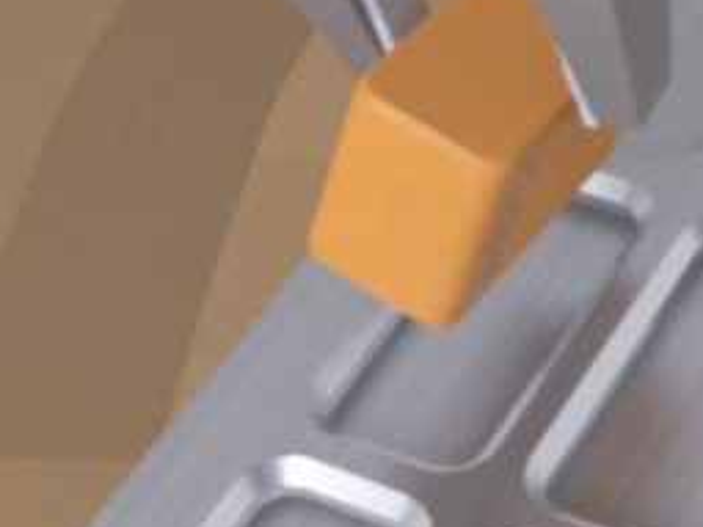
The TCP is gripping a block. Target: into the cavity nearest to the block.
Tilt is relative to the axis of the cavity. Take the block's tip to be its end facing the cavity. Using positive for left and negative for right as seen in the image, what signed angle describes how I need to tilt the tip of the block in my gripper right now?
-21°
